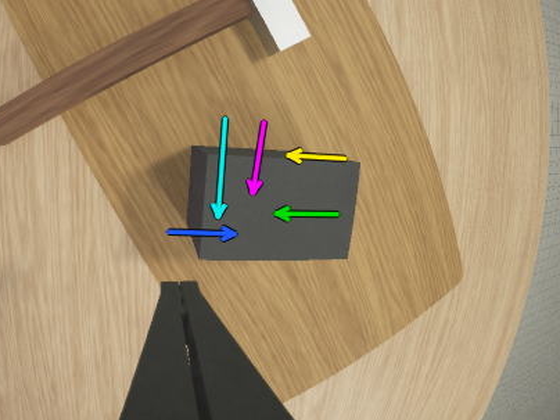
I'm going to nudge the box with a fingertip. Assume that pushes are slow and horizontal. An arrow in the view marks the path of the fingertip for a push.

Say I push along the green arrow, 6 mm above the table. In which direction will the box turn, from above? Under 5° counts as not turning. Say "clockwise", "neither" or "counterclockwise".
clockwise
